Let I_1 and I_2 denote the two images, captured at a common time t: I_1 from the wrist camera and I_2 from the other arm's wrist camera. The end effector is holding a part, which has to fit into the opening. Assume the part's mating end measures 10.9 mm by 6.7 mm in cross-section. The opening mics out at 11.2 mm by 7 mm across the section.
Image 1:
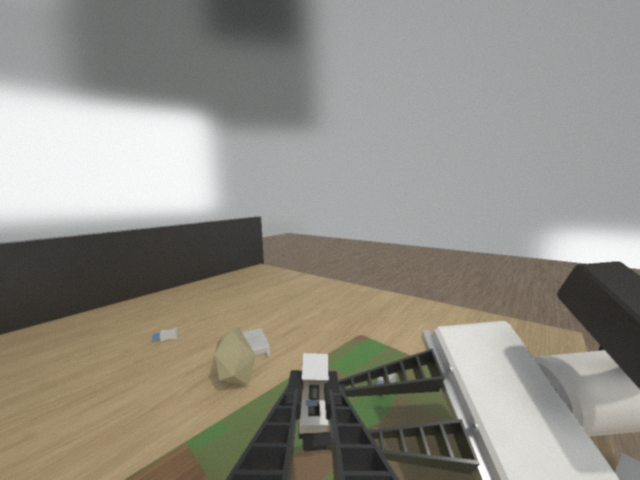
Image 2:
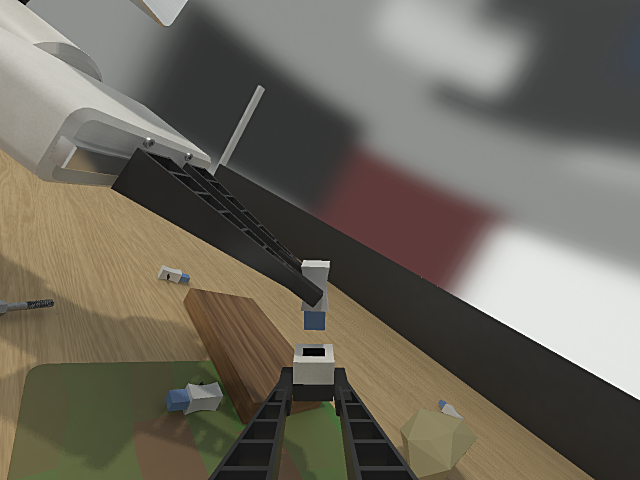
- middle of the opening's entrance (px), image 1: (313, 405)
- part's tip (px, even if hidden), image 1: (311, 396)
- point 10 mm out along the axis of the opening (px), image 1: (315, 398)
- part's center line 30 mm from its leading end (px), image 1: (314, 370)
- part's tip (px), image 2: (314, 327)
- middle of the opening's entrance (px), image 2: (313, 352)
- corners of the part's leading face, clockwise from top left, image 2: (305, 324), (324, 324), (324, 330), (304, 329)
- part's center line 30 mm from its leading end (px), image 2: (315, 272)
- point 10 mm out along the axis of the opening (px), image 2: (314, 334)
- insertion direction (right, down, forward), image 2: [-0.02, 0.98, 0.19]
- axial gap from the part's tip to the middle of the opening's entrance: 12.8 mm
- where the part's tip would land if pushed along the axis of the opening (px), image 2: (314, 349)
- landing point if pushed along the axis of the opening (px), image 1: (309, 405)

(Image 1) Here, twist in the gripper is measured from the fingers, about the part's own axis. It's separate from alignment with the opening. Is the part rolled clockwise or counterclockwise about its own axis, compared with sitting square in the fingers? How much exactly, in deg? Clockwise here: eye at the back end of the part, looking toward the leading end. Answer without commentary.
0°

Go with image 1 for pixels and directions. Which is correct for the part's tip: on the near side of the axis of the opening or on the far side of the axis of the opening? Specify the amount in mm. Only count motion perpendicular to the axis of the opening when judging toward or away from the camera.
near side, 0.5 mm

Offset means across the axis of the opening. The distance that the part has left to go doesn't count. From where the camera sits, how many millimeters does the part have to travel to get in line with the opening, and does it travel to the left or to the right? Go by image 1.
2.5 mm, to the right

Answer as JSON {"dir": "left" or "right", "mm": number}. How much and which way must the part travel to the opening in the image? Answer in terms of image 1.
{"dir": "right", "mm": 2.5}

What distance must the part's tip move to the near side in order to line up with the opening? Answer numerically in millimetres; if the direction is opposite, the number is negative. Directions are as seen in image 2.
2.6

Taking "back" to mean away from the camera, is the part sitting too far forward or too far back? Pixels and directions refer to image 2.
too far back
